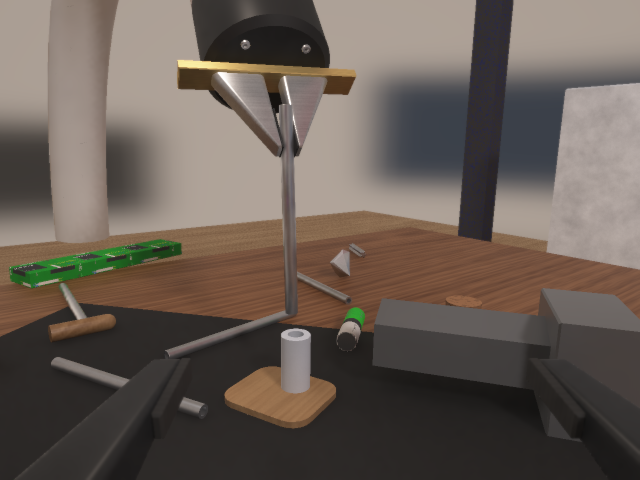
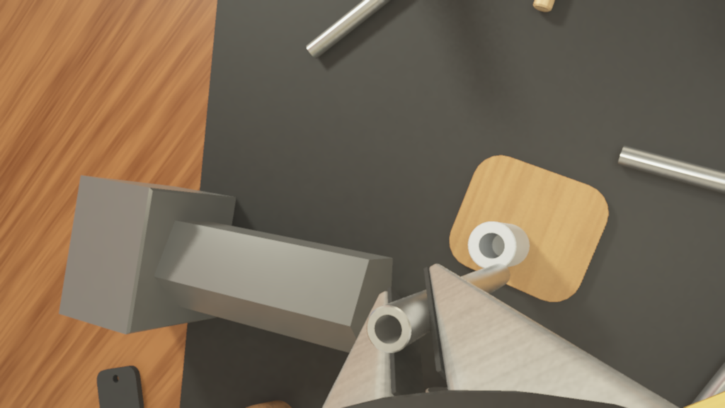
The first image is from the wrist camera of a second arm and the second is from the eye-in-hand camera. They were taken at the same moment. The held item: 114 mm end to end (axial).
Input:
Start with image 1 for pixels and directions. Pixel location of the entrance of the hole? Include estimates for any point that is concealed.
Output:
(295, 334)
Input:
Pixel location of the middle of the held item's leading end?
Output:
(291, 312)
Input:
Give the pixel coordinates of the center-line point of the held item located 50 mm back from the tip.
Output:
(289, 225)
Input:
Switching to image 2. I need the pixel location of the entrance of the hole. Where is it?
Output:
(491, 245)
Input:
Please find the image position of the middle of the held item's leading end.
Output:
(498, 274)
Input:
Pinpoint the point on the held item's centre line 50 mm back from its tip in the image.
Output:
(468, 289)
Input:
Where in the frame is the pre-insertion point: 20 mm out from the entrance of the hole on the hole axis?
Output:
(478, 246)
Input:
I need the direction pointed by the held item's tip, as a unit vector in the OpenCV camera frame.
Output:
[0.35, 0.04, 0.93]
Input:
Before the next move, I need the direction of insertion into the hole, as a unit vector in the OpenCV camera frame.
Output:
[0.39, 0.06, 0.92]
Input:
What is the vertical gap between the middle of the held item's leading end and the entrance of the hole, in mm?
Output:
8.9 mm
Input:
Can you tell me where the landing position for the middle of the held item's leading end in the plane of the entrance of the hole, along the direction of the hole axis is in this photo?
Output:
(503, 273)
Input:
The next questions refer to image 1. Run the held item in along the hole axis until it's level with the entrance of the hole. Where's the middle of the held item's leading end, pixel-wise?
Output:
(291, 327)
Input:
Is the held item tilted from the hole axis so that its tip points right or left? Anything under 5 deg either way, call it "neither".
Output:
neither
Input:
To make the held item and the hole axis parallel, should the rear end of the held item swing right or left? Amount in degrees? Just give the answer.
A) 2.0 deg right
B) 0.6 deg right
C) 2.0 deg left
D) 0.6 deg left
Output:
A
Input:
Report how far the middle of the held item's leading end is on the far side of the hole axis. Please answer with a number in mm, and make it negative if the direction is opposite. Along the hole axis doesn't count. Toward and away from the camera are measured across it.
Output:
+9.9
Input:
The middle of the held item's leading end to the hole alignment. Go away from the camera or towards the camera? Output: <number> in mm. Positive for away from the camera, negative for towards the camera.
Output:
-9.9
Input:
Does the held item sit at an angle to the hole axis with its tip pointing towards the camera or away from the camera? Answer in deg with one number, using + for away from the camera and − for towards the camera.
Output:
-1.7
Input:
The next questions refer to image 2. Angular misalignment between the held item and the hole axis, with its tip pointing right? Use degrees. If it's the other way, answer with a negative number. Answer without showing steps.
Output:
-2.3
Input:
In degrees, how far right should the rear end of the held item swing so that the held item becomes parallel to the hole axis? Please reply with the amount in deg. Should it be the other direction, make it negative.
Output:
-2.3
